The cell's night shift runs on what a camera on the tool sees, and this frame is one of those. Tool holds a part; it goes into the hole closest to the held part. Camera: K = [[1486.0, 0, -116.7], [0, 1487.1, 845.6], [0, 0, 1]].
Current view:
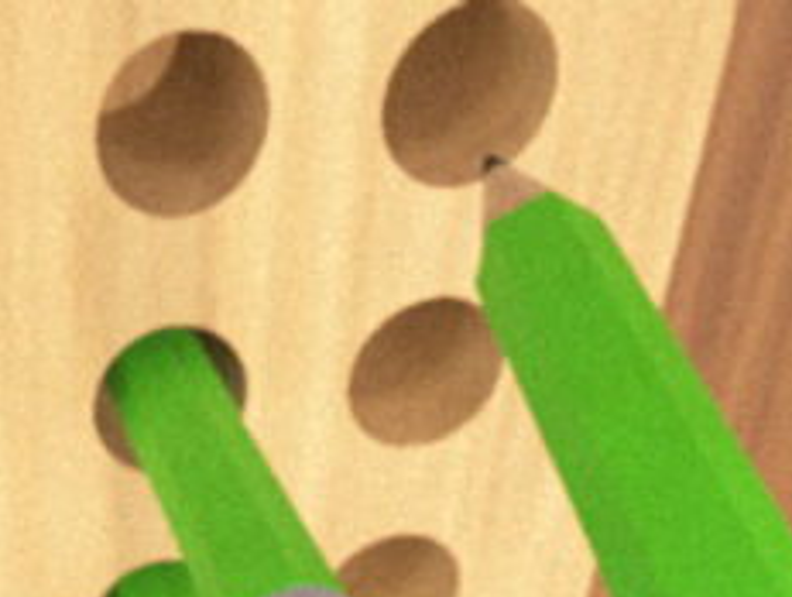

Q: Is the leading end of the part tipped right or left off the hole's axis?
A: Right
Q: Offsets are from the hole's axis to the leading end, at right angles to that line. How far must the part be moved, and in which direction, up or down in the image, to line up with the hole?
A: 4.1 mm up
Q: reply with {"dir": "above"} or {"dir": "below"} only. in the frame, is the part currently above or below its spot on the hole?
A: {"dir": "below"}
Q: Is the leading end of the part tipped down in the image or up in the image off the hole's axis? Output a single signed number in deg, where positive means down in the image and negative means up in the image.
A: -7
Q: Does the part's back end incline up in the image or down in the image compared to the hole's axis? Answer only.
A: Down
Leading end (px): (489, 160)
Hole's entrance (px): (469, 96)
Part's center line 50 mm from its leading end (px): (645, 461)
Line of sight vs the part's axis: 28 deg
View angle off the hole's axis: 27 deg
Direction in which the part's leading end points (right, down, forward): [0.05, -0.74, 0.67]
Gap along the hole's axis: 6.0 mm
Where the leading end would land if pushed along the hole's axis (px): (465, 142)
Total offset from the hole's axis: 4.2 mm
